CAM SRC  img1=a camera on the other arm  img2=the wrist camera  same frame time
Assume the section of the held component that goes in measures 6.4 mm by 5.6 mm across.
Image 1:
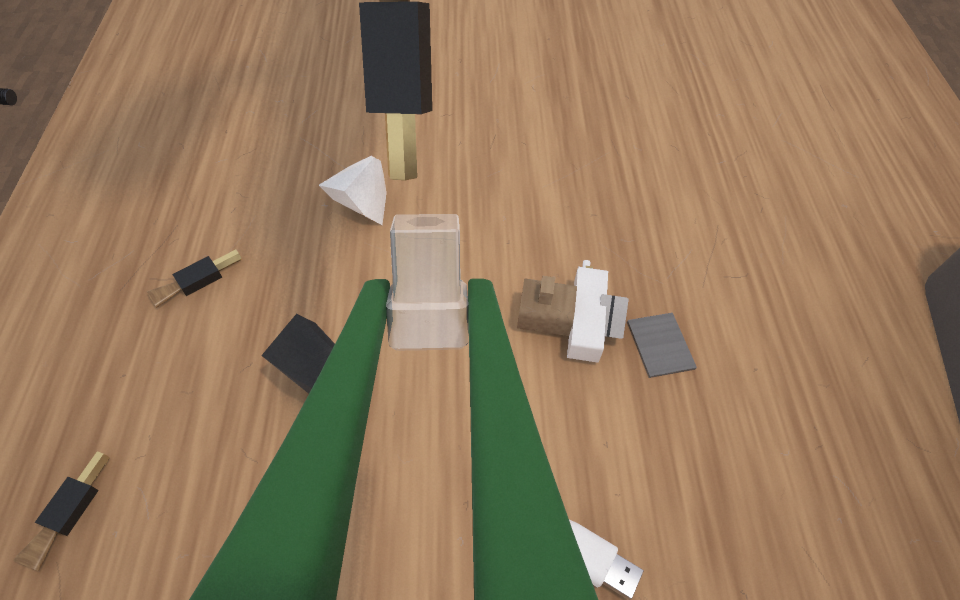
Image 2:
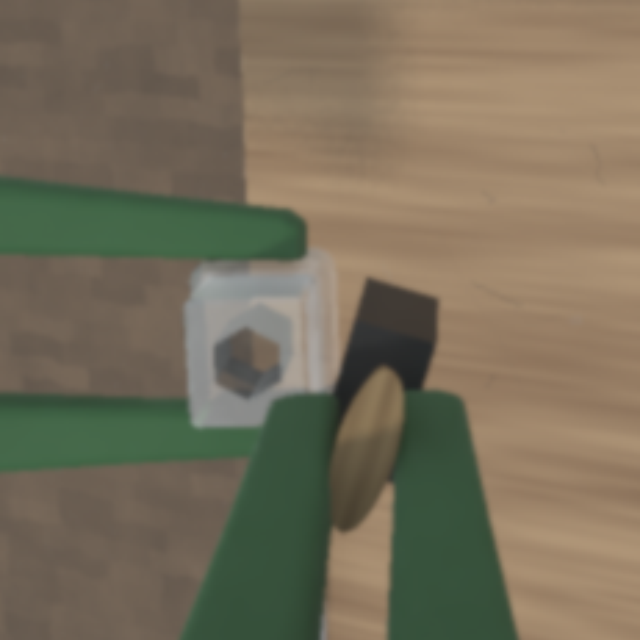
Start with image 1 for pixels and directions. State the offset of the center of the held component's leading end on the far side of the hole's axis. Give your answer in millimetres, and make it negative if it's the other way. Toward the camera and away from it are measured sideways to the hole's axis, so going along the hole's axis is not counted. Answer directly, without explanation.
14

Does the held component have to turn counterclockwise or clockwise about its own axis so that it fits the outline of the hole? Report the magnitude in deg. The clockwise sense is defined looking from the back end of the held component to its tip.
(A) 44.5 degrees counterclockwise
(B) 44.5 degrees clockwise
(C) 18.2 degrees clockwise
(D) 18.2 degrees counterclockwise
D
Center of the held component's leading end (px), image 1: [402, 177]
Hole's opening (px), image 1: [425, 221]
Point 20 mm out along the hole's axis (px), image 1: [421, 111]
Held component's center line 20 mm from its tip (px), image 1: [398, 74]
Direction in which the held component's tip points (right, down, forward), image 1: [0.00, 0.92, 0.38]
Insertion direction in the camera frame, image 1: [0.00, 0.92, 0.38]
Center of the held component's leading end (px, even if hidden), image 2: [389, 321]
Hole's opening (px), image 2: [247, 363]
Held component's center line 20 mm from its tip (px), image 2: [380, 367]
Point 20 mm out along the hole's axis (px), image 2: [220, 412]
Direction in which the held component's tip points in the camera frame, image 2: [-0.03, -0.24, 0.97]
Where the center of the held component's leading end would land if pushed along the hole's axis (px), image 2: [391, 311]
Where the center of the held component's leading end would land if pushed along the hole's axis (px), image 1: [404, 203]
